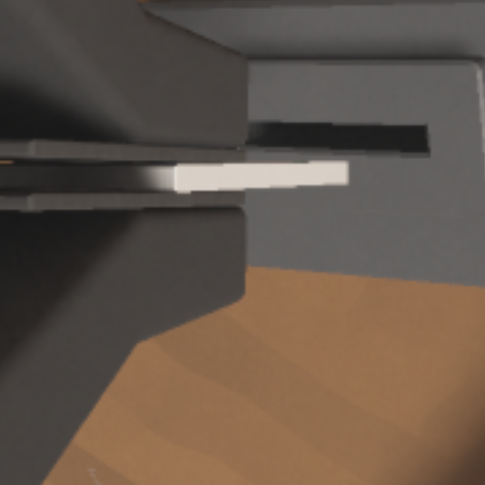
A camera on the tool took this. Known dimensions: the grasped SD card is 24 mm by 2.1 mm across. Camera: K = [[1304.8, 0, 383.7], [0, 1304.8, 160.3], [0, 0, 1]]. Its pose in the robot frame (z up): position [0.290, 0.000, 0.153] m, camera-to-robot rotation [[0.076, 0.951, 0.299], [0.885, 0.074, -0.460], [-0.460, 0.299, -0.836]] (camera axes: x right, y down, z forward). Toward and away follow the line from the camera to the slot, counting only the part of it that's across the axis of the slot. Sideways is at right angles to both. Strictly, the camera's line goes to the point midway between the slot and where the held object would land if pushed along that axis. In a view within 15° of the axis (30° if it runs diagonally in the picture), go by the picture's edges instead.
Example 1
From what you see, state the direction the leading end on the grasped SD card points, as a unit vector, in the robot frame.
[0.30, -0.08, -0.95]

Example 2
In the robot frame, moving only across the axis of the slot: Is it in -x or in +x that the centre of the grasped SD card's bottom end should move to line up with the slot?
+x

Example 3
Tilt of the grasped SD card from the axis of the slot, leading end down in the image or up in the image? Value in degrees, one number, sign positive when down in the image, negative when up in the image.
13

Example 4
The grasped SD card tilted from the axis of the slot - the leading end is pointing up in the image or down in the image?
Down

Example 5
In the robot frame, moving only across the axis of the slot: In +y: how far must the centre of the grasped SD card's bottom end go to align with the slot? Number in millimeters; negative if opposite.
-1

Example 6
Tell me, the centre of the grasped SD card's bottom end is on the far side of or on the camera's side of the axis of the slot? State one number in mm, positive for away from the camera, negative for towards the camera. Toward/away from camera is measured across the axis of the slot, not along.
-1

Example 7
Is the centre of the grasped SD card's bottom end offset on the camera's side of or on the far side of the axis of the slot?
Camera's side

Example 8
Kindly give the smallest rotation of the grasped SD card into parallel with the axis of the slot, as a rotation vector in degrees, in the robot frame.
[5, 17, 0]

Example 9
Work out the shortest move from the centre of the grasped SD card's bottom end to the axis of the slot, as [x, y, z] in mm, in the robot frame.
[1.9, -0.6, 0.0]

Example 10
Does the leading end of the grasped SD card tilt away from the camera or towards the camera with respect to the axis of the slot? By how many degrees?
13 degrees away

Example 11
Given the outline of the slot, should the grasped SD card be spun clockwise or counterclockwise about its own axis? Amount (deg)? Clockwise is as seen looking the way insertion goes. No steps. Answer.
1 degree clockwise
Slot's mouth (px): (328, 137)
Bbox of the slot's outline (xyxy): [236, 121, 426, 154]
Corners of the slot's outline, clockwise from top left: (236, 121), (423, 127), (426, 154), (240, 147)
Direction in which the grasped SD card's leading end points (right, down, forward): [0.39, -0.01, 0.92]
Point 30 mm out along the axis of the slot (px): (173, 225)
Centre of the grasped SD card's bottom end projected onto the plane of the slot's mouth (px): (330, 122)
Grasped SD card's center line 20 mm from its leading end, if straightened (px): (119, 239)
